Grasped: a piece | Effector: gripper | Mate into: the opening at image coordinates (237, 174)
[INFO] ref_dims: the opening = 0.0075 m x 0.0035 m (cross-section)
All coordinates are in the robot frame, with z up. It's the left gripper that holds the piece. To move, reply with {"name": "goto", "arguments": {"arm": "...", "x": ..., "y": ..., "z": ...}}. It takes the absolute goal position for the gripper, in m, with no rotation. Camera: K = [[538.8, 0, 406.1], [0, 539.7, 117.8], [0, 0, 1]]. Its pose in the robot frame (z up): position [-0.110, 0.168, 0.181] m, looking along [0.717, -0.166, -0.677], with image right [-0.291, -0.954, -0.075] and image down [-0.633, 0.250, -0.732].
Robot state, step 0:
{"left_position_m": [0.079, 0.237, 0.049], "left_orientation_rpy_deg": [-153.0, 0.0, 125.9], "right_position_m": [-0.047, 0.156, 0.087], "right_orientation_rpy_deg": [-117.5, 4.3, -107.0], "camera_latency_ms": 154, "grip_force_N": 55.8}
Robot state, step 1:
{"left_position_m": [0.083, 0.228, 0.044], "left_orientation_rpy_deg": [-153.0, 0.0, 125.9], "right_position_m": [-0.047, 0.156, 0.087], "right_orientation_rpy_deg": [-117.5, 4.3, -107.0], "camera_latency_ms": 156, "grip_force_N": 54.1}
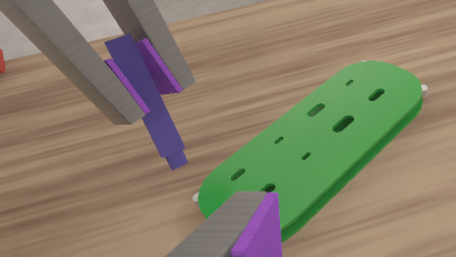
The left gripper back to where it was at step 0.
{"name": "goto", "arguments": {"arm": "left", "x": 0.079, "y": 0.237, "z": 0.049}}
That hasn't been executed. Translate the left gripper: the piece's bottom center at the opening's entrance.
{"name": "goto", "arguments": {"arm": "left", "x": 0.080, "y": 0.207, "z": 0.034}}
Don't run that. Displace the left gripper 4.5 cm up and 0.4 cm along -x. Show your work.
Now at [0.083, 0.228, 0.044]
Move by [-0.004, 0.000, 0.045]
x: 0.083 - 0.004 = 0.079
y: 0.228 + 0.000 = 0.228
z: 0.044 + 0.045 = 0.089
Answer: {"name": "goto", "arguments": {"arm": "left", "x": 0.079, "y": 0.228, "z": 0.089}}
